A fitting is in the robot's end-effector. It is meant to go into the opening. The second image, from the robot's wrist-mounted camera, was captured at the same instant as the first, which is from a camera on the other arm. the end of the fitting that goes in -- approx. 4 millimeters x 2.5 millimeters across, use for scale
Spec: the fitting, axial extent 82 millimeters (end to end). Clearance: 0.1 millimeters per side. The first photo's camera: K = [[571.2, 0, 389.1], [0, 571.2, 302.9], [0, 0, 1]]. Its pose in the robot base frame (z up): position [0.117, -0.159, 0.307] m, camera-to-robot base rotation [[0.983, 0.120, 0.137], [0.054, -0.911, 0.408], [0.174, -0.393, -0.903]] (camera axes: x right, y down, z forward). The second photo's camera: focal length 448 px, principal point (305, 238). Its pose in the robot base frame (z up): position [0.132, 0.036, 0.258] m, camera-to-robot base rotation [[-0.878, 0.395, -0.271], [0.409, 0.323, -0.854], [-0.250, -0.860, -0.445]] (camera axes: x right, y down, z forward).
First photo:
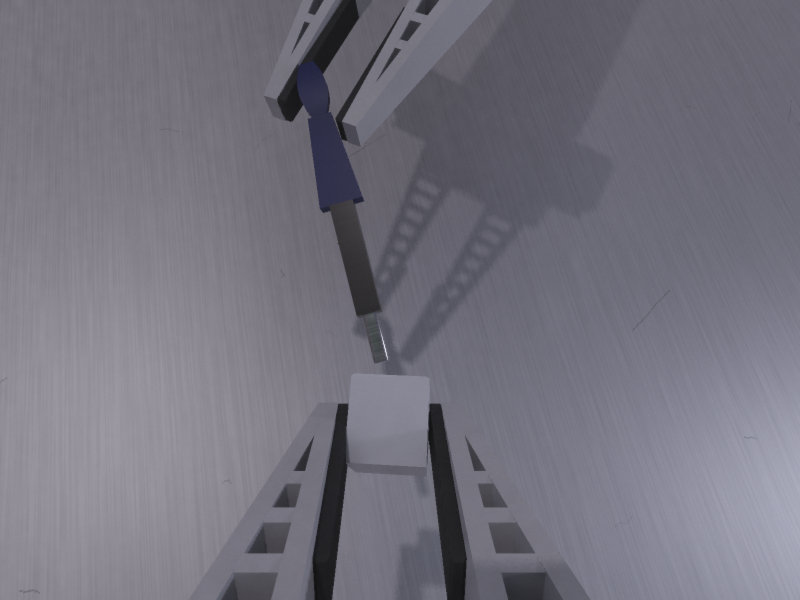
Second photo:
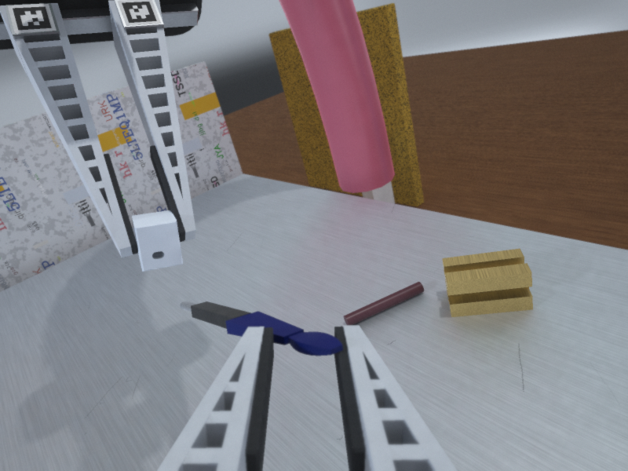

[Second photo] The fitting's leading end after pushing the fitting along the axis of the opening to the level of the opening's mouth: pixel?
(180, 293)
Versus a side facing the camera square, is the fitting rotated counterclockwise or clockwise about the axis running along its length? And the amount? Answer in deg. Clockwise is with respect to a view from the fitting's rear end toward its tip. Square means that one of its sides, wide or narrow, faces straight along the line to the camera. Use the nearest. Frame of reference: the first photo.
Can't tell exactly from this view: somewhere between 10° clockwise and 19° counterclockwise. I'd look again from closer, or from another side.
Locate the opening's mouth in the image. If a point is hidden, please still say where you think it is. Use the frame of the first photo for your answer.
(399, 389)
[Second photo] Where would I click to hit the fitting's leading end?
(184, 304)
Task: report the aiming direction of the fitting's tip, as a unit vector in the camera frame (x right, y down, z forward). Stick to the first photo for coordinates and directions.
[0.25, 0.95, -0.16]
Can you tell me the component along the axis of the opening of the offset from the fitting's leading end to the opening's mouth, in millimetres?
11
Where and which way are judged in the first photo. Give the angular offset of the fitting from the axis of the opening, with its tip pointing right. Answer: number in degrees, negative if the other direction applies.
18
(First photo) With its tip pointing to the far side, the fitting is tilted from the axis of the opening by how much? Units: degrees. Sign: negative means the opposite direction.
12
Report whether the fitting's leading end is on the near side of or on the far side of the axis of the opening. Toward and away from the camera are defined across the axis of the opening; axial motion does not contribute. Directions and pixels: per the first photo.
far side
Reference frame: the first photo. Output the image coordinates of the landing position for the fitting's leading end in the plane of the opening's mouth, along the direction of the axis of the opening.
(379, 405)
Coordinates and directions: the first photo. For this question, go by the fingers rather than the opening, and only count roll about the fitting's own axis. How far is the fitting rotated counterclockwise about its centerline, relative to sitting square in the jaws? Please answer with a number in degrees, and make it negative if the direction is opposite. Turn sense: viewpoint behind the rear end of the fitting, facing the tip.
8
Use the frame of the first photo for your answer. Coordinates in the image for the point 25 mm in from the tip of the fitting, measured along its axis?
(357, 265)
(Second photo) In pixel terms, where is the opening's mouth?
(158, 255)
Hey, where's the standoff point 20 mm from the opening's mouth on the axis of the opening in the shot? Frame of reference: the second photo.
(164, 274)
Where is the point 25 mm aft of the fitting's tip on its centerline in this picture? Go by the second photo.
(216, 314)
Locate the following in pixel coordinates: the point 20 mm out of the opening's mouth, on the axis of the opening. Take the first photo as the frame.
(404, 301)
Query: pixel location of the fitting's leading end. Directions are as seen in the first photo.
(382, 362)
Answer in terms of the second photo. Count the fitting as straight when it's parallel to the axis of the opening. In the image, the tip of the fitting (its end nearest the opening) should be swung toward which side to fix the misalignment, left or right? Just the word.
right
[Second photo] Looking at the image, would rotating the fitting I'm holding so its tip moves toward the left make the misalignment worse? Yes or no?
Yes
